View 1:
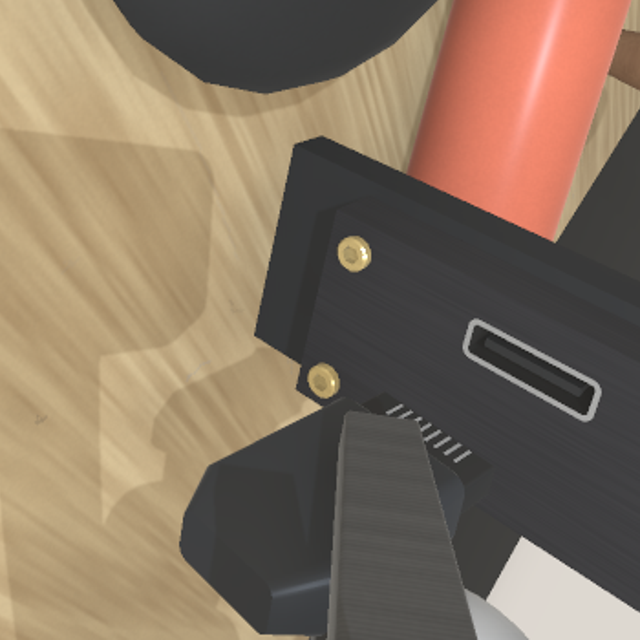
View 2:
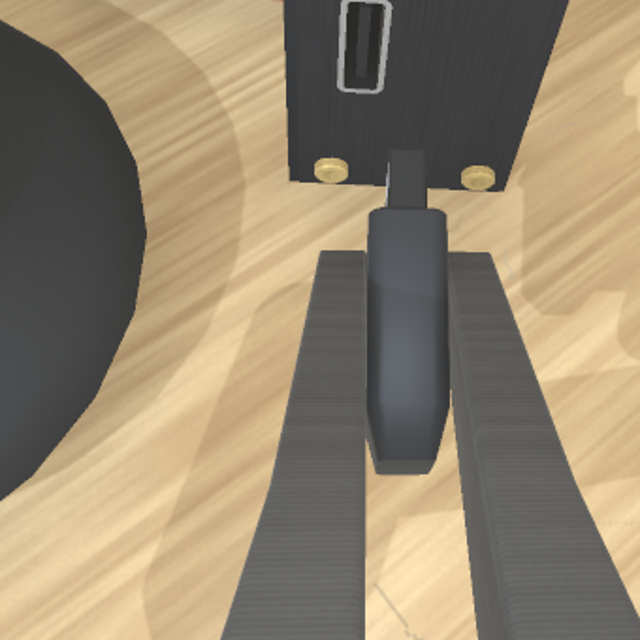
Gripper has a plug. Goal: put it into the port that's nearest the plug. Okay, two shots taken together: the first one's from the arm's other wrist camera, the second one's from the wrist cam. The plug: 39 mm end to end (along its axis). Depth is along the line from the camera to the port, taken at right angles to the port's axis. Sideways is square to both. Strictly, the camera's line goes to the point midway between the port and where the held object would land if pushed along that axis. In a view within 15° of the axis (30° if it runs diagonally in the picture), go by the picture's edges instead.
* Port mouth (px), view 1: (529, 368)
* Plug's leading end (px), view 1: (434, 440)
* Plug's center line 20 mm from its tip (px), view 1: (337, 500)
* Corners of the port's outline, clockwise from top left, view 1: (475, 322), (596, 387), (586, 417), (466, 351)
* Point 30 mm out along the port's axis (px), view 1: (430, 457)
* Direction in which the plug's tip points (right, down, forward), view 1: [0.70, -0.11, 0.70]
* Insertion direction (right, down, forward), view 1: [0.60, -0.14, 0.79]
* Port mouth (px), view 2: (363, 48)
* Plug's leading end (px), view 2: (404, 177)
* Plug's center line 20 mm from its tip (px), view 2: (404, 319)
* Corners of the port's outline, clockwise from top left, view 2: (347, 0), (386, 3), (377, 90), (342, 88)
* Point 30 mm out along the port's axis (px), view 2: (356, 236)
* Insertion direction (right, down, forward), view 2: [-0.01, -0.87, 0.49]
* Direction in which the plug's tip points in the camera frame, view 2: [-0.02, -0.93, 0.37]
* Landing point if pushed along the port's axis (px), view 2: (405, 69)
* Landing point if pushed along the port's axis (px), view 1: (492, 389)
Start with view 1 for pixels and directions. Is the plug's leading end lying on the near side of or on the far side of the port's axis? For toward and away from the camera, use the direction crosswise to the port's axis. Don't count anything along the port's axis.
Far side
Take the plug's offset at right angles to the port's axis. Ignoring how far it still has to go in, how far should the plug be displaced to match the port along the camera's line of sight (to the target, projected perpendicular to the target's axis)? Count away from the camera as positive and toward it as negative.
-7.6 mm
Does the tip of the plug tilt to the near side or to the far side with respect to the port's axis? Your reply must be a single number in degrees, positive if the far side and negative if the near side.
-4
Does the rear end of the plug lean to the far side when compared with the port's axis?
Yes
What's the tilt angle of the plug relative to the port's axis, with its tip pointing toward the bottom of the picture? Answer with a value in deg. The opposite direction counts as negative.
6
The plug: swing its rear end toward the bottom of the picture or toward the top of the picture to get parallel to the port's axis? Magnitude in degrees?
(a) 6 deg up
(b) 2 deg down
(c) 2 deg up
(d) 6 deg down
d
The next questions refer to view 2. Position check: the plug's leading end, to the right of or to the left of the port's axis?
Right
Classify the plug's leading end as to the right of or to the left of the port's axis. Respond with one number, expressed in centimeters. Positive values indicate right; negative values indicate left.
0.62
